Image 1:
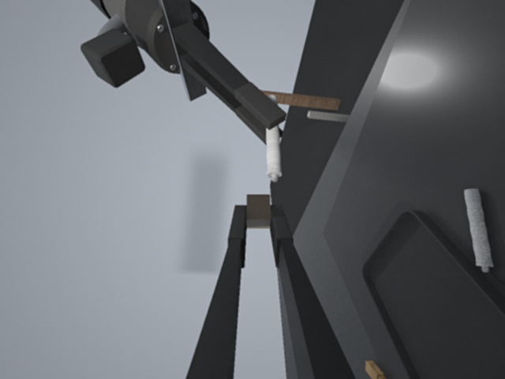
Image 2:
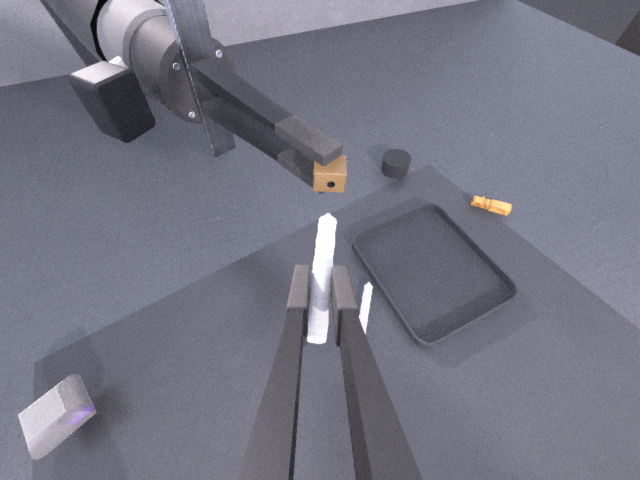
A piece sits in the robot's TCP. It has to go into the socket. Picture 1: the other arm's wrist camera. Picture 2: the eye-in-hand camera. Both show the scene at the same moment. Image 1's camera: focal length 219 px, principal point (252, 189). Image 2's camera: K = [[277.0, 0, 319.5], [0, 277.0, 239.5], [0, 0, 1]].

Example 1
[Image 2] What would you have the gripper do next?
Swing the piece's tail end 5 deg right, pivoting on its leading end. Move the piece 1.8 mm right and 10.4 mm towards the camera. Then push it straight in.
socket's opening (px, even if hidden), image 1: (258, 200)
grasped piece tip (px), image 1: (274, 181)
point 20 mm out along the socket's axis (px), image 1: (258, 173)
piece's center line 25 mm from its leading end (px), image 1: (273, 148)
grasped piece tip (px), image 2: (328, 215)
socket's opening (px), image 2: (331, 184)
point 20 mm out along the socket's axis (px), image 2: (331, 211)
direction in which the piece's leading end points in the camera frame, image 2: [0.10, -0.80, 0.59]
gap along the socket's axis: 13.3 mm
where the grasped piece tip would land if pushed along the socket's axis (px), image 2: (328, 197)
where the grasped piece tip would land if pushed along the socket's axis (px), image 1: (275, 199)
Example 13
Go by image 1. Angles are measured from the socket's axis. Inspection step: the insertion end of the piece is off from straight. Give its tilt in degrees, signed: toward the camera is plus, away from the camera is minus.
-5°
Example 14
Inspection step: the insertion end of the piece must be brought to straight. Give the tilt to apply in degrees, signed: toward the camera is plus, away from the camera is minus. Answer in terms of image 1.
5°
